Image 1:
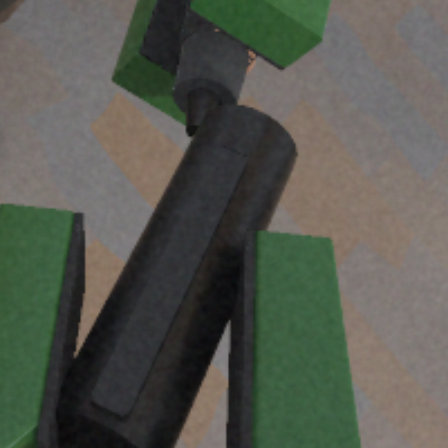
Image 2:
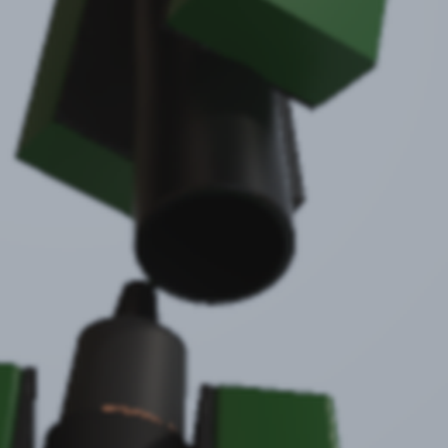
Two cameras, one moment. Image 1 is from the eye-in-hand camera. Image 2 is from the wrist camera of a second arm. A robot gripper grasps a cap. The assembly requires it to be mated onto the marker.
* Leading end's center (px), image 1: (249,139)
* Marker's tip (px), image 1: (196,132)
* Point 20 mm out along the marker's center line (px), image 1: (167,247)
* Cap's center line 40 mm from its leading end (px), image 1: (131,386)
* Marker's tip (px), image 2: (139,290)
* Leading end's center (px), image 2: (215,248)
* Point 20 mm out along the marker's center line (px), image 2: (160,130)
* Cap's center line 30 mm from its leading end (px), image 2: (201,55)
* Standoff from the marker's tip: 1.5 mm
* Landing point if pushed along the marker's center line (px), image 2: (213,262)
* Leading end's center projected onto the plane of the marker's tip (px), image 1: (250,131)
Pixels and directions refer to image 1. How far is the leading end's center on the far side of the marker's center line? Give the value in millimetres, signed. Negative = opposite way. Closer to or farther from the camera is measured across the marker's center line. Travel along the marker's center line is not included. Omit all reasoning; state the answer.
-3.1
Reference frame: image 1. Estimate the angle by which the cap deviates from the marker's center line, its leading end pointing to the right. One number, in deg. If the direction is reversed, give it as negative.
11
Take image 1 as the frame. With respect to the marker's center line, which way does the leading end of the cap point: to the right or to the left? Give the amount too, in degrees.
Right, 11 degrees
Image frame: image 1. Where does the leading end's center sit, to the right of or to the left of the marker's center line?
Right
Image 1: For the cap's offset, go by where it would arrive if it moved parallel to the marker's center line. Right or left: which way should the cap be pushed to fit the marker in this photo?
It should be pushed to the left.
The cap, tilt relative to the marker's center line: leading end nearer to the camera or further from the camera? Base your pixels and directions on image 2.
Nearer
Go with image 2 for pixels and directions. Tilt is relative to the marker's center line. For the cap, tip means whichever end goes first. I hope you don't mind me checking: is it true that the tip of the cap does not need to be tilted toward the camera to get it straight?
Yes
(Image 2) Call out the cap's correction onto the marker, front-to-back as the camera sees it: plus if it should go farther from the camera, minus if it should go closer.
+5.4 mm
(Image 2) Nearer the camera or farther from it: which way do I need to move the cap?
Farther from it.
